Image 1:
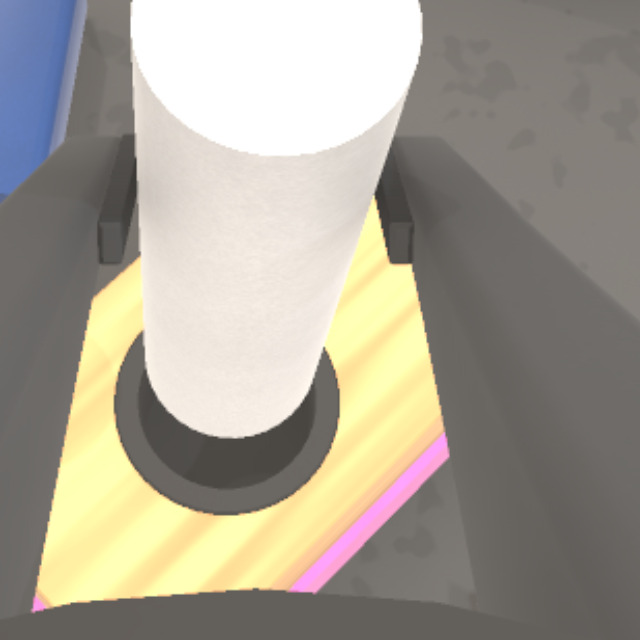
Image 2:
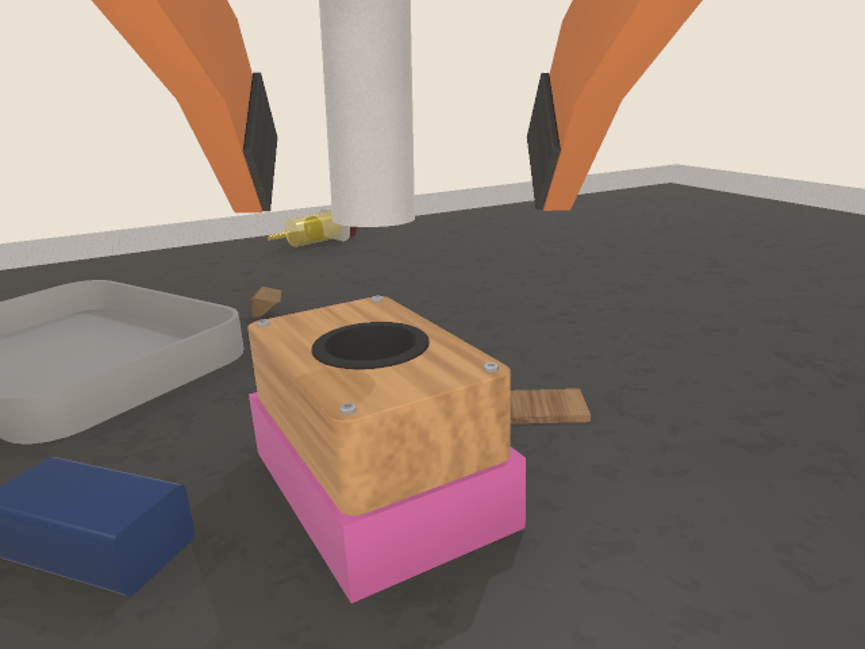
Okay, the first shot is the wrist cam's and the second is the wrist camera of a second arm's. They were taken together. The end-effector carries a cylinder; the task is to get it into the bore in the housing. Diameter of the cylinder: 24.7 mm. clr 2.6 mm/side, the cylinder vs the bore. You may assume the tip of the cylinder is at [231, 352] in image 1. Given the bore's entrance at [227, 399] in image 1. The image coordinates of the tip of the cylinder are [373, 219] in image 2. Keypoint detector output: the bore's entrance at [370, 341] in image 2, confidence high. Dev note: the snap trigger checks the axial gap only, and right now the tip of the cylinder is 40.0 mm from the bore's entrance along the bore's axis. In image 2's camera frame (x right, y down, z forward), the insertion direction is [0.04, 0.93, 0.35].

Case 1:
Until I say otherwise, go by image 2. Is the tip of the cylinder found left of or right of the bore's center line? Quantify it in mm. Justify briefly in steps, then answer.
Leading end at [373, 219], bore at [370, 341]
Gap along the axis ≈ 40.0 mm
Pushed straight in, it lands at [383, 342]
Its miss has a component of 12.4 px right
Scale that way ≈ 3.11 px/mm
Offset = 12.4 / 3.11 = 4.0 mm
So: Right, 4.0 mm
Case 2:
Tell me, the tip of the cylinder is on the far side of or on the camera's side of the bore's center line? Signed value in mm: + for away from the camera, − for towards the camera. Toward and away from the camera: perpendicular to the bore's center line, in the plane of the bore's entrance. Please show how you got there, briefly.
Image 2: leading end at [373, 219], bore at [370, 341]
Image 1: leading end at [231, 352], bore at [227, 399]
Let g be the gap along the axis, d the offset away from image 2's camera, and s the offset to the right in image 2
s ≈ 4.0 mm
In image 2 it looks 36.7 mm out along the axis: 0.93 g + 0.37 d = 36.7
In image 1 it looks 0.4 mm across the axis (right is positive): 0.93 d + 0.36 s = 0.4
Solving: g = 39.9 mm, d = -1.1 mm
So: -1.1
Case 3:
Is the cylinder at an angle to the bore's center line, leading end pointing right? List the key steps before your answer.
Leading end at [373, 219]
50 mm back along its center line: [366, 38]
If it were straight, that would be at [360, 38]
The difference has a component of 6.0 px right
At about 3.65 px/mm, that's 6.0 / 3.65 = 1.6 mm
Its top leans asin(1.6 / 50) = 2° that way, so its leading end points left
So: No
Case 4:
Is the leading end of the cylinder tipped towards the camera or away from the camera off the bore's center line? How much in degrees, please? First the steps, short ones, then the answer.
If it were straight, the cylinder would be seen about 79° from end-on
It's seen about 80° from end-on
Its top leans 80 - 79 = 1° away from the camera, so its leading end points towards the camera
So: Towards, 1 deg
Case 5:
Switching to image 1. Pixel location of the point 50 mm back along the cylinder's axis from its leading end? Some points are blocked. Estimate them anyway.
[247, 233]
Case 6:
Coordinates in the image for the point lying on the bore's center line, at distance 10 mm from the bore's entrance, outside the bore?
[227, 382]
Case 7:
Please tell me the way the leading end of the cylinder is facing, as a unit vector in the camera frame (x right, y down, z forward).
[-0.05, 0.40, 0.92]
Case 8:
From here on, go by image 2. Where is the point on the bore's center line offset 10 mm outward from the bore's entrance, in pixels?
[368, 312]
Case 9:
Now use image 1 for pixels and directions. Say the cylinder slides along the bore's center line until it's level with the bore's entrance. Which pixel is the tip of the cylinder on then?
[229, 423]
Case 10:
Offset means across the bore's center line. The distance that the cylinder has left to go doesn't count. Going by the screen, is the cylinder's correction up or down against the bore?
The correction is up on the screen.
